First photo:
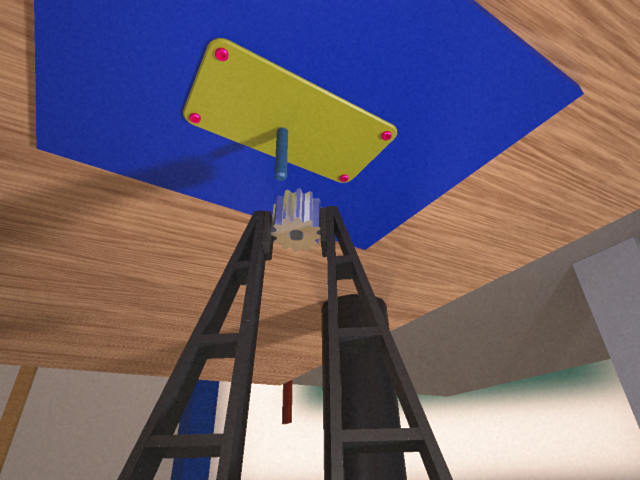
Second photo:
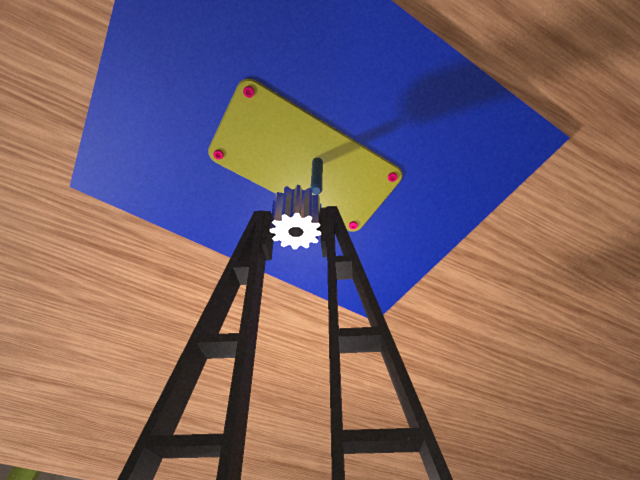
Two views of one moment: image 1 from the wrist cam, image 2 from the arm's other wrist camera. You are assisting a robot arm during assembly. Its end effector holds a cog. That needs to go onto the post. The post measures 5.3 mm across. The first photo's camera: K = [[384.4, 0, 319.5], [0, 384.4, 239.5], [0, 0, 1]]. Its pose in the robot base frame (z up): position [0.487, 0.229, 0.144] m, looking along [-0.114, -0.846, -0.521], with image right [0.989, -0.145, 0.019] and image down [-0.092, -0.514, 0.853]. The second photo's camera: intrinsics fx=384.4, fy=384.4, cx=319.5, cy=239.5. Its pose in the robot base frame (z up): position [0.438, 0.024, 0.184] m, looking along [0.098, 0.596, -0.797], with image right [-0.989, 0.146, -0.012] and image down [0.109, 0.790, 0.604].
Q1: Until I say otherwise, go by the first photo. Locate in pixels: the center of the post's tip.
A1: [280, 178]

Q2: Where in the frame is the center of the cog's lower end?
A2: [297, 206]

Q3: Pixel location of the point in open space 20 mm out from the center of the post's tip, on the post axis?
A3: [278, 217]

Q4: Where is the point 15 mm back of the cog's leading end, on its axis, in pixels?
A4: [296, 233]

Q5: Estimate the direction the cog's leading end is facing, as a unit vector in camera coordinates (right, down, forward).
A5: [0.00, -0.74, 0.67]

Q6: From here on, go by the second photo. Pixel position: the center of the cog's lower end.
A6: [297, 203]

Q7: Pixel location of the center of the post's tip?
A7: [316, 190]

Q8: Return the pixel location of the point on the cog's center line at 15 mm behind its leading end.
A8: [295, 230]

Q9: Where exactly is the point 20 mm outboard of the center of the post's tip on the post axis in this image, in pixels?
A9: [315, 216]

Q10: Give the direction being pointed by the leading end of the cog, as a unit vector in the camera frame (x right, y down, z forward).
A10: [0.00, -0.74, 0.67]

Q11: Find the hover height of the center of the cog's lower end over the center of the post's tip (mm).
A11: 13.6 mm

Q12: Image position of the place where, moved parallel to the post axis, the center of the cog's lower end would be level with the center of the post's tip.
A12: [299, 186]

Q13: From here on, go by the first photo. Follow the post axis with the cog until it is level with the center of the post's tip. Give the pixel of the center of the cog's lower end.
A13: [298, 181]

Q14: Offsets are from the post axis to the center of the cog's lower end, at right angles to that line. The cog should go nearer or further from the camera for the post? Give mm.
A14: Nearer, 1.2 mm.

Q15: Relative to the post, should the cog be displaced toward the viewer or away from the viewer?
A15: Toward the viewer

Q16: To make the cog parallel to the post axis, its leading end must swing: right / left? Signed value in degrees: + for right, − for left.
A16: -2

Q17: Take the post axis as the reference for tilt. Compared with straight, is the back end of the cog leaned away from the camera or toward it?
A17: Toward the camera
